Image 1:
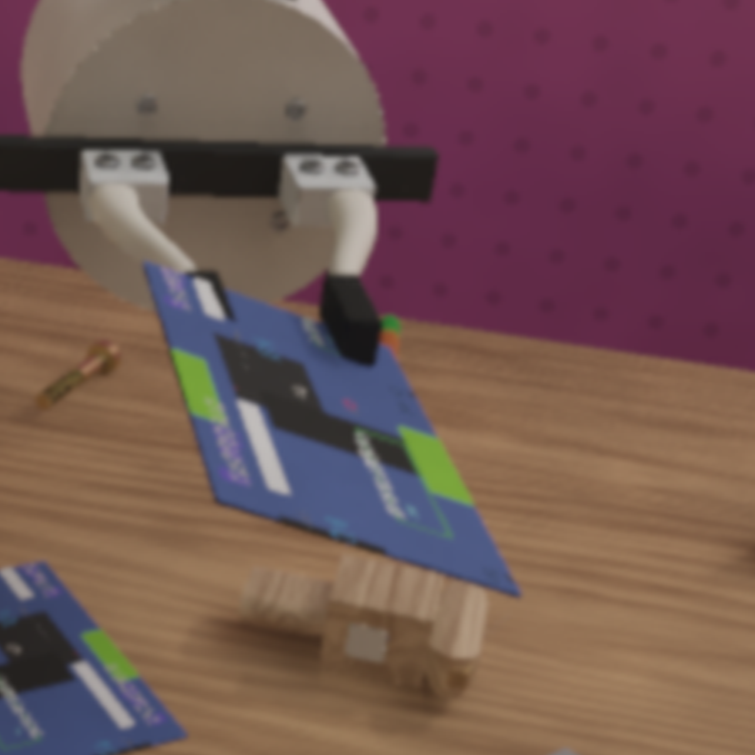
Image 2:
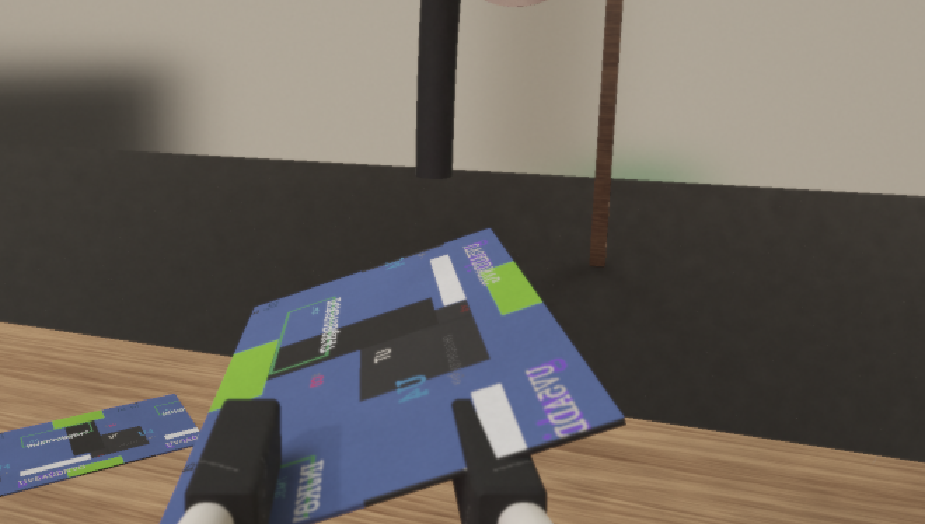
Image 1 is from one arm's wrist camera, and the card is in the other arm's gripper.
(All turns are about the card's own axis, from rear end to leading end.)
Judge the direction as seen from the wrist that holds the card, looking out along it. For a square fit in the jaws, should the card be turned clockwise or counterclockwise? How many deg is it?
Clockwise, 19°
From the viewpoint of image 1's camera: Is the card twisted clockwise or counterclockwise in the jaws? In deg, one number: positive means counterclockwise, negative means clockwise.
-19
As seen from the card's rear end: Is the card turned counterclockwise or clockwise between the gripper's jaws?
Counterclockwise
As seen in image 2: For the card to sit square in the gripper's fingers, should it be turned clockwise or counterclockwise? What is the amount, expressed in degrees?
Clockwise, 19°
